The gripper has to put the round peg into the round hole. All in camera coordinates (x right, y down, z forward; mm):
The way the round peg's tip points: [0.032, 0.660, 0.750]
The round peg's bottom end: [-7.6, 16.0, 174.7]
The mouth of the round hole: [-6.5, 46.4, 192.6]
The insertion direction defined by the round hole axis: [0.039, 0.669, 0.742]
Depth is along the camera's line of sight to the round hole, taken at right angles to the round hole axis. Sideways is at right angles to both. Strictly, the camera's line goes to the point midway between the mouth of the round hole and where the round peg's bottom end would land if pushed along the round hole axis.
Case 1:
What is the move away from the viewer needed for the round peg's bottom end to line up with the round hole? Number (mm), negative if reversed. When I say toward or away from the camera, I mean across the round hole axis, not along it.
-10

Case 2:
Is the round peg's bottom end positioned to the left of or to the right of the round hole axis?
Right

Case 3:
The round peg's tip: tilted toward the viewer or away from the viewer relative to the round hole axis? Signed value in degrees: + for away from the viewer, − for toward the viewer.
1
